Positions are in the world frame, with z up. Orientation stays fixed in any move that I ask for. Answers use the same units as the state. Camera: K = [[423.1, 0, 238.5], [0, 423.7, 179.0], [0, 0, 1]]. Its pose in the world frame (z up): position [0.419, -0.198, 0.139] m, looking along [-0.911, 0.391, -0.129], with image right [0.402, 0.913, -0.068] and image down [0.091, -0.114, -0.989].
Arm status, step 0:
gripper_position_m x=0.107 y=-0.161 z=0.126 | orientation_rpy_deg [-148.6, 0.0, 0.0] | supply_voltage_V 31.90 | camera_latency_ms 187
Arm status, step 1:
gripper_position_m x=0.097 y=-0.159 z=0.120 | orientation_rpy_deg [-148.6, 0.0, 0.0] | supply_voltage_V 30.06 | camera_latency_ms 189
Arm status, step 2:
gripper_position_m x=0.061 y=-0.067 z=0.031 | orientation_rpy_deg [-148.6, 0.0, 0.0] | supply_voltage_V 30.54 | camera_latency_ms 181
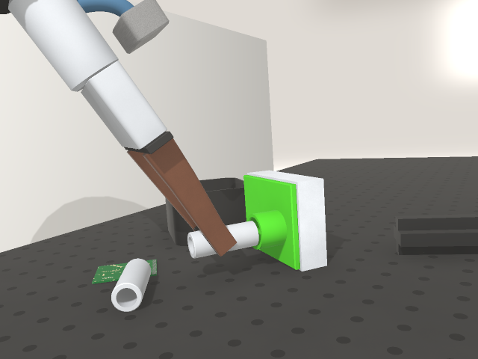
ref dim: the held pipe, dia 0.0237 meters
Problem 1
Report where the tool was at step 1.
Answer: x=0.097 y=-0.159 z=0.120
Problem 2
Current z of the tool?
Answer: 0.031
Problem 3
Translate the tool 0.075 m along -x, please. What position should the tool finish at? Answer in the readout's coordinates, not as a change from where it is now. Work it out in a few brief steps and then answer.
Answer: Now at x=0.061 y=-0.067 z=0.031
Move by x=-0.075 y=0.000 z=0.000
x: 0.061 - 0.075 = -0.014
y: -0.067 + 0.000 = -0.067
z: 0.031 + 0.000 = 0.031
=> x=-0.014 y=-0.067 z=0.031
